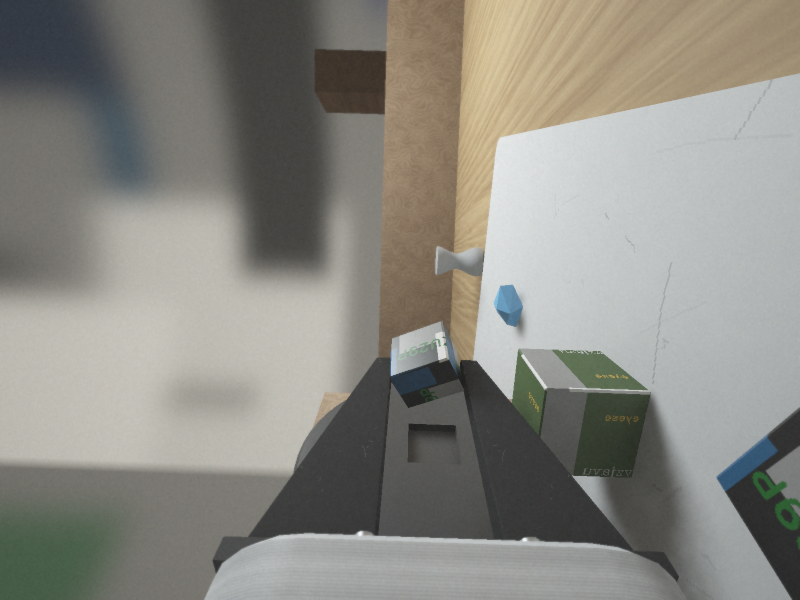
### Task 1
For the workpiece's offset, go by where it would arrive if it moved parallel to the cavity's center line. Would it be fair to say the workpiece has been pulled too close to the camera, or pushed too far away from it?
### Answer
pulled
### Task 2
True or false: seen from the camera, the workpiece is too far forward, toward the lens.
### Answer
True
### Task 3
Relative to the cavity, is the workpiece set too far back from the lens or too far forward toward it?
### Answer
Too far forward toward the lens, 6.3 mm.
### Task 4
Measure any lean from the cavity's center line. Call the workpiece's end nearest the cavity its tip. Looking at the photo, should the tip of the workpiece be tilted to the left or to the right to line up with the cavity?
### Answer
To the left.
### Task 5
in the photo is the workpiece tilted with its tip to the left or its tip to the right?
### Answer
right
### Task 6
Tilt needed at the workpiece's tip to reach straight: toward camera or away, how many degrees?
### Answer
Toward, 12.1°
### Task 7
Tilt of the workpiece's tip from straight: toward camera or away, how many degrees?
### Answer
Away, 12.1°
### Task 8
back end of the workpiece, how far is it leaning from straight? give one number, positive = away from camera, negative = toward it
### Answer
-12.1°
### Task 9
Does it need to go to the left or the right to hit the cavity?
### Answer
right
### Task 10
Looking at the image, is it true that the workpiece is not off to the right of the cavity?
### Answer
Yes
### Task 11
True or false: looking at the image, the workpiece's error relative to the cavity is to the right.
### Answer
False
